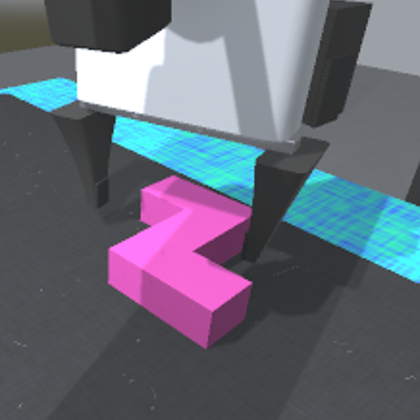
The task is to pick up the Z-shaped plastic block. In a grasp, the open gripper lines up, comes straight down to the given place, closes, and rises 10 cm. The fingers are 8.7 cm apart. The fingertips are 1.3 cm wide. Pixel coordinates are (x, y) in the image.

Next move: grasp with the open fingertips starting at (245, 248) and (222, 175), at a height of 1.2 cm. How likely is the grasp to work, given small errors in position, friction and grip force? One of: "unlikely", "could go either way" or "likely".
unlikely
